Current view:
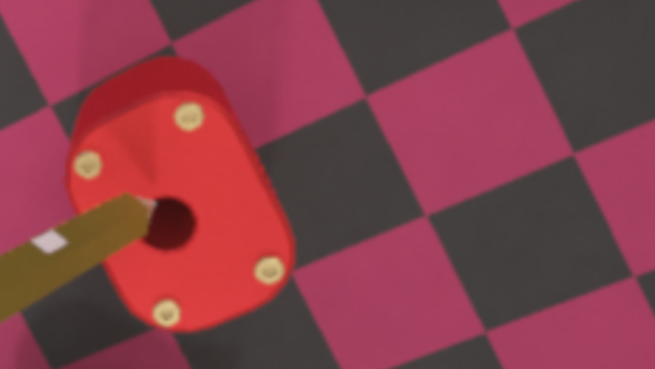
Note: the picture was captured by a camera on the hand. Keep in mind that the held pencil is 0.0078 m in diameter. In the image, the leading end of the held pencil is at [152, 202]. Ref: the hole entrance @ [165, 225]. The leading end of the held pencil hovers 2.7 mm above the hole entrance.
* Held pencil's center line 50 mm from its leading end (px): [15, 279]
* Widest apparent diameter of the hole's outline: 59 px
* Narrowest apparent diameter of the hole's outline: 53 px
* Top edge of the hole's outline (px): [168, 198]
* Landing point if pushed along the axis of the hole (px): [151, 198]
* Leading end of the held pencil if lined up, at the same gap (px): [166, 229]

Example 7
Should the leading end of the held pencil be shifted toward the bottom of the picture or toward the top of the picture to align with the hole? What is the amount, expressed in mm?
Down, 4.1 mm

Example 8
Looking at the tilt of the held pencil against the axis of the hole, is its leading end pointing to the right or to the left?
Right

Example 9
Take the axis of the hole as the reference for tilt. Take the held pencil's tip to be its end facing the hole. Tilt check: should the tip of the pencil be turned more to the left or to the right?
left
